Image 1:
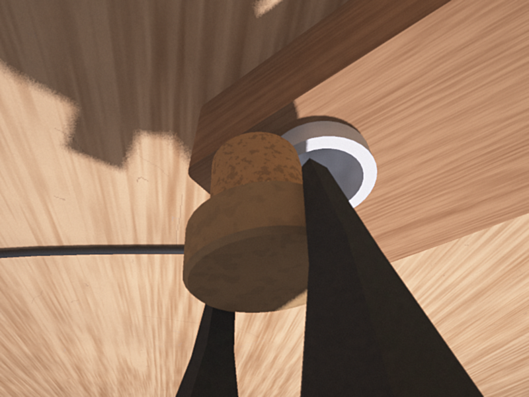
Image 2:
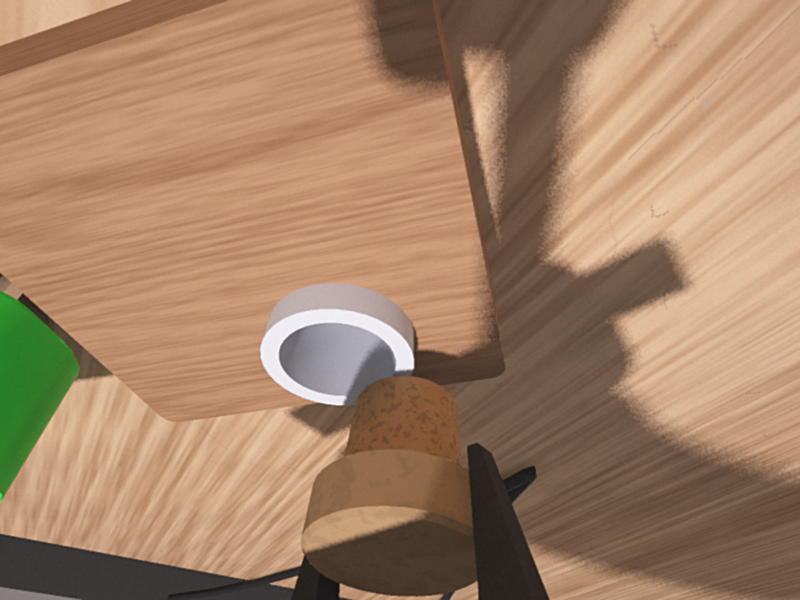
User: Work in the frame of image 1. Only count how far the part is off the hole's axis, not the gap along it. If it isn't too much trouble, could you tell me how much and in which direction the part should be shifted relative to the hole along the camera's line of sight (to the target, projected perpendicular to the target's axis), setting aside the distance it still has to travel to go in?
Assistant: 11.0 mm away from the camera
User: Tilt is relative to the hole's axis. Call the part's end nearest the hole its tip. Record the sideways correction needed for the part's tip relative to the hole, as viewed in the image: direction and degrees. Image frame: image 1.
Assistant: Right, 3°
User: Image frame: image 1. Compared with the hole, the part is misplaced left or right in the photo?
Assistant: Left
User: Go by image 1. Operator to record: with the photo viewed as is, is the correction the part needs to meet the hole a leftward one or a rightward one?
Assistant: Rightward
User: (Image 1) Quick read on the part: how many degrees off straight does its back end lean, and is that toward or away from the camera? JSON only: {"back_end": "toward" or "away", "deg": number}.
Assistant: {"back_end": "away", "deg": 4}
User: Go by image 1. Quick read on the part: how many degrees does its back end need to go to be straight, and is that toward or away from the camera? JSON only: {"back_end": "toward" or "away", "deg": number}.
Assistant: {"back_end": "toward", "deg": 4}
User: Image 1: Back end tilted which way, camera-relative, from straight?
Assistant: Away from the camera.
